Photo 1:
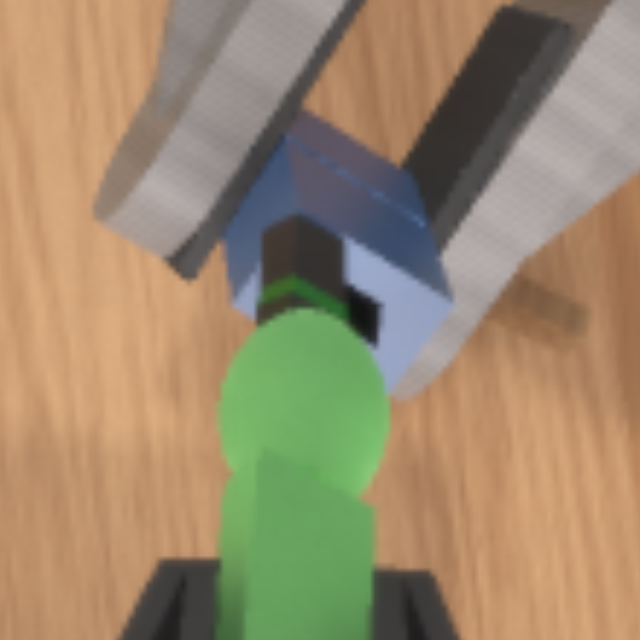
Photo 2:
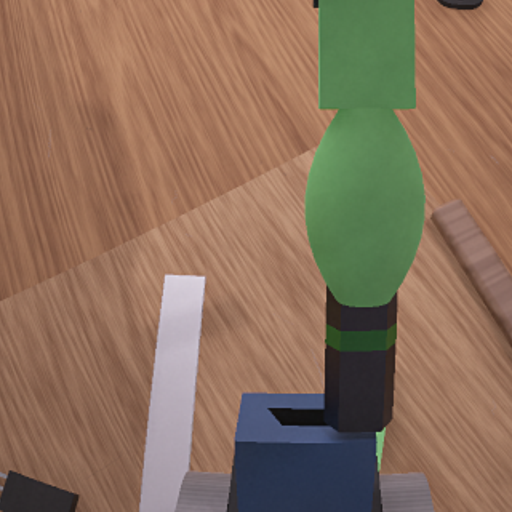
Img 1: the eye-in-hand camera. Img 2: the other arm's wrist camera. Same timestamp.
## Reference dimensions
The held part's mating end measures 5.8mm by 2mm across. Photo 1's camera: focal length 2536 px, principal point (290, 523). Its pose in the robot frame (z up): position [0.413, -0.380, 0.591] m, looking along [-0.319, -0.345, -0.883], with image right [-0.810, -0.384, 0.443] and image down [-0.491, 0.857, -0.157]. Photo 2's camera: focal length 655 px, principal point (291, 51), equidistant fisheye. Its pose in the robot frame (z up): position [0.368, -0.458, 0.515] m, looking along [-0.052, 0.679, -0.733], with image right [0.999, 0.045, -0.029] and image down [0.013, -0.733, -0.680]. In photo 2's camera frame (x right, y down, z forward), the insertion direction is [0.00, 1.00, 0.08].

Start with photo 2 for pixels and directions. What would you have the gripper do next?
Swing the held part's tail end 11 degrees towards the camera, pivoting on its tip. Move the held part 4.5 mm left and 2.7 mm away from the camera. Then push it straight in.
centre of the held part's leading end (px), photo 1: (313, 237)
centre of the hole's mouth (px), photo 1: (343, 304)
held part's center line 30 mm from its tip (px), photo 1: (297, 538)
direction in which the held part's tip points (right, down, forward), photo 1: [0.03, -0.60, 0.80]
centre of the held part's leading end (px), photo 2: (359, 427)
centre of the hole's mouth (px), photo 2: (305, 417)
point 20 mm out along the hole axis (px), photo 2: (307, 203)
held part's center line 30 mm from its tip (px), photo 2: (365, 63)
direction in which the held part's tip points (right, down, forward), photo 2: [-0.01, 0.99, -0.11]
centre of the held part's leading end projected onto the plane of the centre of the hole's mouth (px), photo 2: (358, 436)
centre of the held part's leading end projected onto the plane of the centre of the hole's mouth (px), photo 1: (311, 231)
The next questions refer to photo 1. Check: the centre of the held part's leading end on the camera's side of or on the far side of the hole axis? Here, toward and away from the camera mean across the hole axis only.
camera's side
